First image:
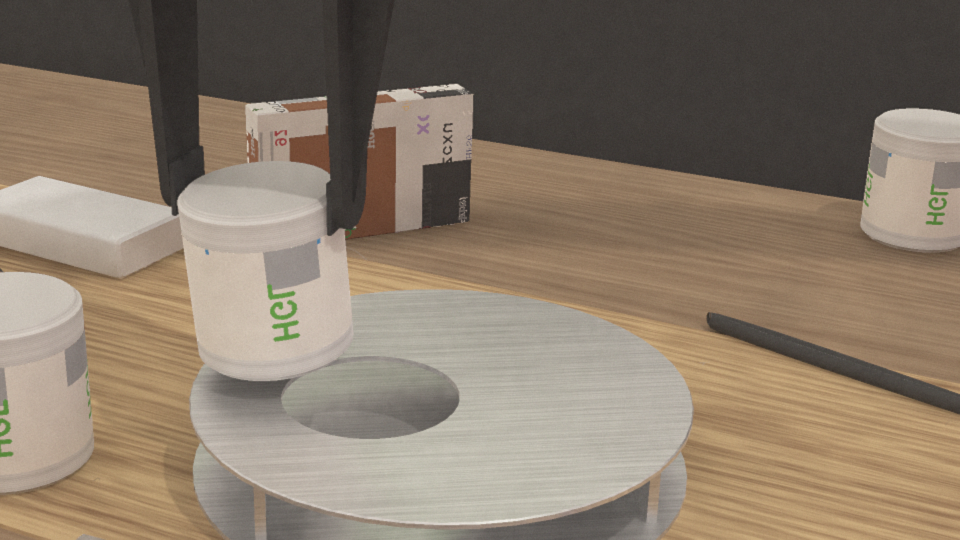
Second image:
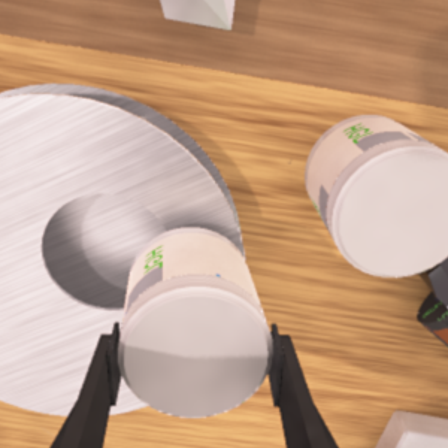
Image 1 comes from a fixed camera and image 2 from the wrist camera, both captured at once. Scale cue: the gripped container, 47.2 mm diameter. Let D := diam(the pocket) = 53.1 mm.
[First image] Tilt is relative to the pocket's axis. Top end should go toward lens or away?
away

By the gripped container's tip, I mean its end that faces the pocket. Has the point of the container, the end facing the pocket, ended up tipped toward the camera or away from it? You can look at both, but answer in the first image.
Away from it

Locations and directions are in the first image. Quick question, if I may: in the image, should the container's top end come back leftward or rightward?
It should come back 4° rightward.

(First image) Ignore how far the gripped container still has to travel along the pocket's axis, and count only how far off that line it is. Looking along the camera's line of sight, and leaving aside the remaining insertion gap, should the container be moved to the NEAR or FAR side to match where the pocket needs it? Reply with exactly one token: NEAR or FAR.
NEAR

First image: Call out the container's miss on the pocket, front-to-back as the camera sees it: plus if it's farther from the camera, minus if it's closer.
+19.4 mm

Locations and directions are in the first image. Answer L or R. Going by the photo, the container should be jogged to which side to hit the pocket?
R
